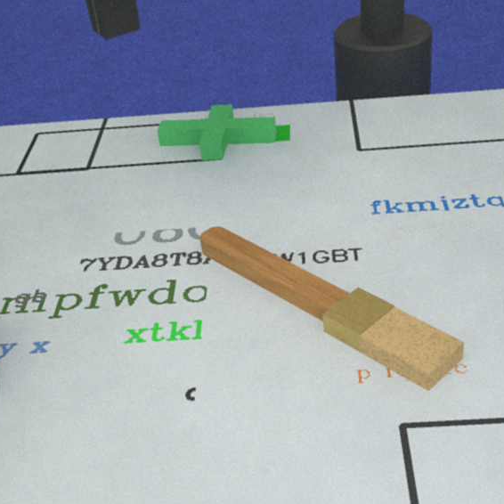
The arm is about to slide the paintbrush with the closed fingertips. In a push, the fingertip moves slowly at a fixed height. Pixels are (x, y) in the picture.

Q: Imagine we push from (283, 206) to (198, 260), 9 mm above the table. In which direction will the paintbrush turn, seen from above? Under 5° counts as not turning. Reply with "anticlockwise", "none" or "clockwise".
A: anticlockwise
